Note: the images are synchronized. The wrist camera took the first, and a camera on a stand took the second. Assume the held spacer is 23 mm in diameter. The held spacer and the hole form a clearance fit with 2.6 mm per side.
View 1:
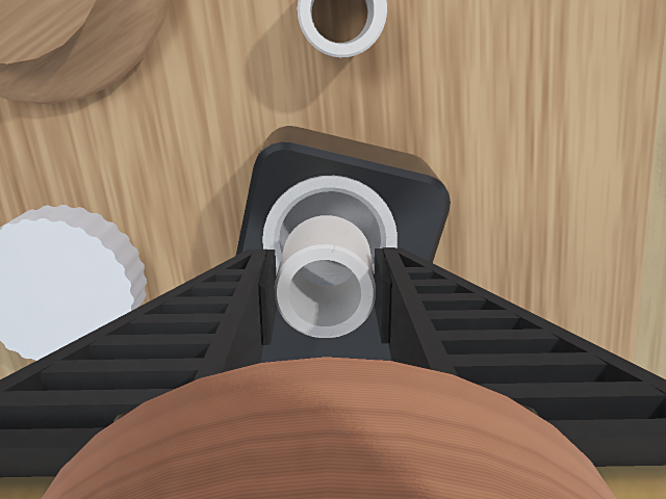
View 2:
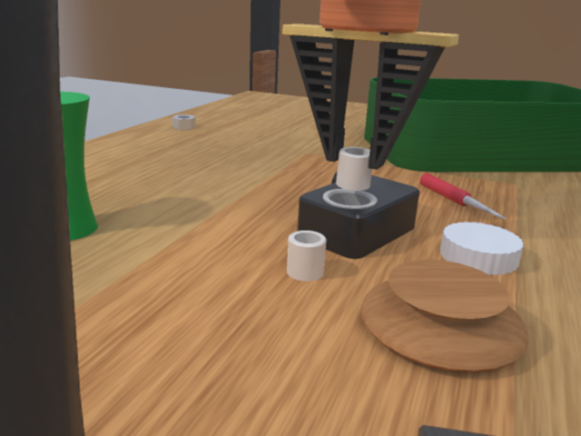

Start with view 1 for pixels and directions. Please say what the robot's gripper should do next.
It's lined up and straight, so push it straight in.
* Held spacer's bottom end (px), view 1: (326, 257)
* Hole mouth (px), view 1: (330, 242)
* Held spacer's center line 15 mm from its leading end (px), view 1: (325, 279)
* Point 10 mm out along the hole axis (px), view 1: (330, 255)
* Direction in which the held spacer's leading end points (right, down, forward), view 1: [0.00, -0.33, 0.94]
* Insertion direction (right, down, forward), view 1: [-0.02, -0.35, 0.94]
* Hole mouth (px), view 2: (349, 197)
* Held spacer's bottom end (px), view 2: (353, 184)
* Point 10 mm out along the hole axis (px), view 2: (351, 183)
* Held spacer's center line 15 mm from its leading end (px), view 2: (355, 163)
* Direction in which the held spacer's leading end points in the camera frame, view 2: [-0.06, 0.91, 0.40]
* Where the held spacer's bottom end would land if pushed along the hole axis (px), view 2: (351, 197)
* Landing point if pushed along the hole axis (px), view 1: (326, 245)
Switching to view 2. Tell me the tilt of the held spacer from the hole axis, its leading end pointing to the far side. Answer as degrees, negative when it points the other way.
1
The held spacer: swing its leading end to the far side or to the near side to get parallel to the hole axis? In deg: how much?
1 degree to the near side
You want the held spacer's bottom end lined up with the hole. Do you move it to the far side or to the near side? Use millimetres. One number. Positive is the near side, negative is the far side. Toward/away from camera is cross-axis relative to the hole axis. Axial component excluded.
0.5
